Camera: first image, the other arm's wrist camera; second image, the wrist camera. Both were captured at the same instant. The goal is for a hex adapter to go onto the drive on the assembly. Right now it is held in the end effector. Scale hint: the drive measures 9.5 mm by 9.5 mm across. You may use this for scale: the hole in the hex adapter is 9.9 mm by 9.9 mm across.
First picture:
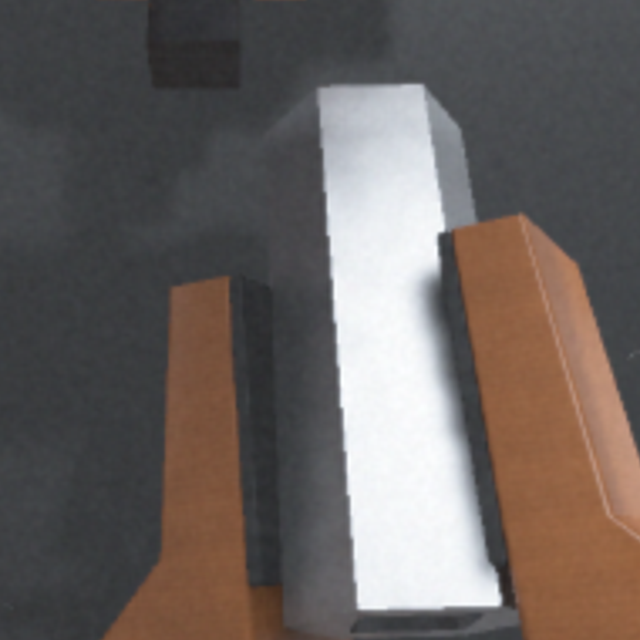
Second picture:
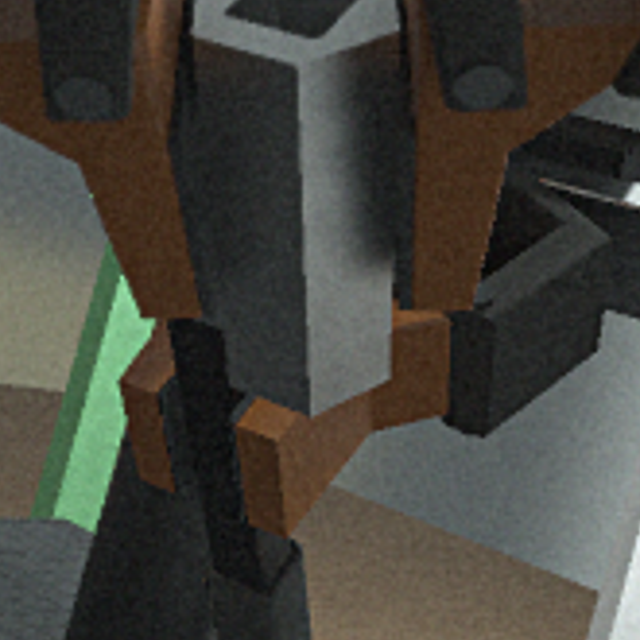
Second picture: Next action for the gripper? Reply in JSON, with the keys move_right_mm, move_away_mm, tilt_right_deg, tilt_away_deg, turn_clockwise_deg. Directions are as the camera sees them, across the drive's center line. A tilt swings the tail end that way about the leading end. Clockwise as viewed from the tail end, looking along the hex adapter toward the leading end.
{"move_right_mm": -10.7, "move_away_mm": 15.6, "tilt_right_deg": -2, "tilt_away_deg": 0, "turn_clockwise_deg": 0}
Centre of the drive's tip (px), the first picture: [195, 65]
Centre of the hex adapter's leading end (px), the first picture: [362, 129]
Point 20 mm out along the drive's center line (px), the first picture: [188, 247]
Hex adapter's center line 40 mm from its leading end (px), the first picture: [406, 546]
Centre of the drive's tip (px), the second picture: [212, 294]
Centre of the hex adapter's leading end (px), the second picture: [308, 350]
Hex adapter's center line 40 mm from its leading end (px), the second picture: [297, 55]
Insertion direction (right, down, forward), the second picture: [0.03, 0.73, 0.68]
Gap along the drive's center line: 4 mm
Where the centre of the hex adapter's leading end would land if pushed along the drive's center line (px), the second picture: [310, 373]
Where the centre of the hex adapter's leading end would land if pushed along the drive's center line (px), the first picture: [360, 98]

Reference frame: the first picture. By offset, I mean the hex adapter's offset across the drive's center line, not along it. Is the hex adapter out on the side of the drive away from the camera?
Yes

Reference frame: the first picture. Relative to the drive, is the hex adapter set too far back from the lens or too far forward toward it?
Too far back from the lens, 7 mm.
